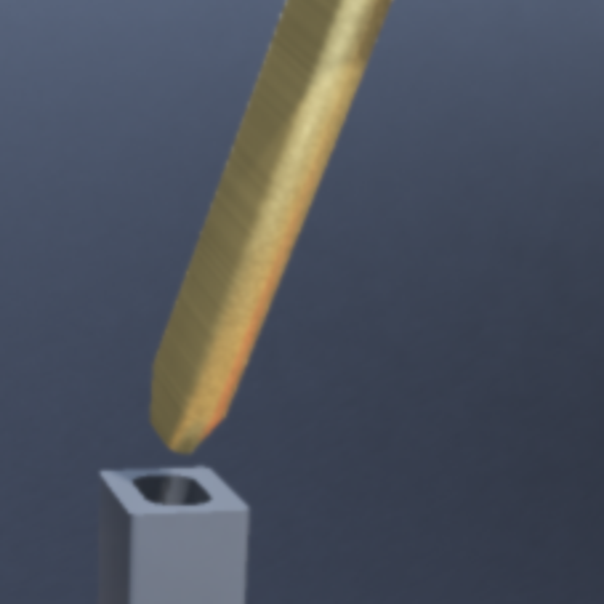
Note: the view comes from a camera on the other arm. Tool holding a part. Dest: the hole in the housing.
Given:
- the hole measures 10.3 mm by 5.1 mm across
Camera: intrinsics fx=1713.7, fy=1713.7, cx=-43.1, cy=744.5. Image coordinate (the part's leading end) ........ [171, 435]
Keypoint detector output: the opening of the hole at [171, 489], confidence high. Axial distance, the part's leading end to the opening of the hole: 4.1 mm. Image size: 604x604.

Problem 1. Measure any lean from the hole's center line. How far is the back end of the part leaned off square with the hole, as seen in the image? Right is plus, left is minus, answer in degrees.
18°
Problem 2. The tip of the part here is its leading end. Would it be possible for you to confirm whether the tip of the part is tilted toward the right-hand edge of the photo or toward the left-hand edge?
It is tilted toward the left-hand edge.
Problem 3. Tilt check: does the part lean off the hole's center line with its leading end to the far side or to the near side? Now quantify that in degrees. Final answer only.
far side, 14°
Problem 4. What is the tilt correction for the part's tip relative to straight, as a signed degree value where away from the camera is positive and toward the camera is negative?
-14°
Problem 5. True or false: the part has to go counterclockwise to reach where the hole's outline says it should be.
False.
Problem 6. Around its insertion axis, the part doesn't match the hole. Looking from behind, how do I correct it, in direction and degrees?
Clockwise by 13°
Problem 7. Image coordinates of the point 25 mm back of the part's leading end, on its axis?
[296, 109]
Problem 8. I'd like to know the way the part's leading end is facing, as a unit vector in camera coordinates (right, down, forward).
[-0.26, 0.77, 0.59]
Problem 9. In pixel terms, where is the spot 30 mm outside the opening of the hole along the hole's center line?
[184, 66]
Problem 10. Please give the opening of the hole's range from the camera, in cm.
13.3 cm
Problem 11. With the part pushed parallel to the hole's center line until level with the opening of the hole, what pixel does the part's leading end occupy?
[169, 489]
